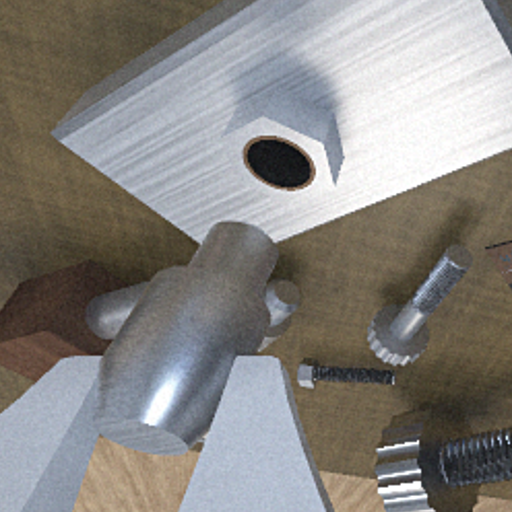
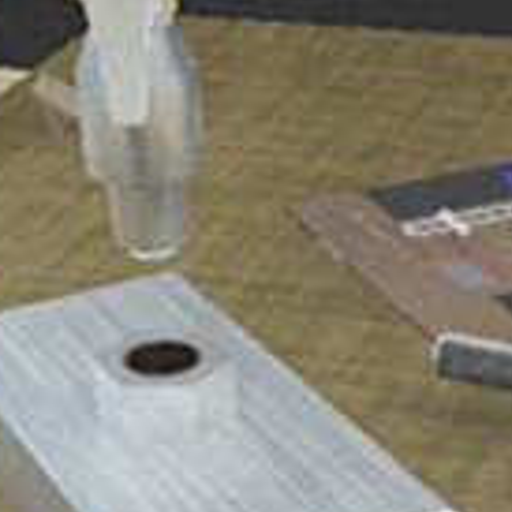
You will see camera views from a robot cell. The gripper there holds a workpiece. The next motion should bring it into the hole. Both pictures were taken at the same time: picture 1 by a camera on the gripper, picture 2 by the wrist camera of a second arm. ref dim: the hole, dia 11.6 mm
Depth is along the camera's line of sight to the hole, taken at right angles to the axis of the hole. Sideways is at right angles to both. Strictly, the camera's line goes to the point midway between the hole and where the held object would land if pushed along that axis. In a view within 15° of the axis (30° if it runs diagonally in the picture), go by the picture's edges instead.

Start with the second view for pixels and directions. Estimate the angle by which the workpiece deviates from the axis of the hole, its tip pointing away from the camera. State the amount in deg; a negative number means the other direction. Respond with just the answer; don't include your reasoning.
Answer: 3
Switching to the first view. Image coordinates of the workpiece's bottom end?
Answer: (248, 237)
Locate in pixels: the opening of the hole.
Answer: (279, 164)
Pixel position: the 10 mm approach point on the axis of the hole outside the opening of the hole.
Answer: (263, 201)
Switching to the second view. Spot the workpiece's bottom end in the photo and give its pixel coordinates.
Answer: (154, 245)
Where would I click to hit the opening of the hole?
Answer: (162, 358)
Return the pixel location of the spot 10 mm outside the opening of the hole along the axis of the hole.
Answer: (158, 298)
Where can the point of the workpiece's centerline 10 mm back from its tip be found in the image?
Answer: (147, 185)
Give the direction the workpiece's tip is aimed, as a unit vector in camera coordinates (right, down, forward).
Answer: [0.12, 0.91, 0.39]
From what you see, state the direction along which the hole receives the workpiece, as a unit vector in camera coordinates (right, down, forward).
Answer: [0.09, 0.94, 0.34]
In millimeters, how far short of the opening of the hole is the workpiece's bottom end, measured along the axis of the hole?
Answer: 18.8 mm
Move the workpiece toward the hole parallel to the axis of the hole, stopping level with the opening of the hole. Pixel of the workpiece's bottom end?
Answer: (162, 358)
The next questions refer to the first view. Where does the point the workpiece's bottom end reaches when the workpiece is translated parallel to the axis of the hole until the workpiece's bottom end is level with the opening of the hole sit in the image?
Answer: (279, 164)
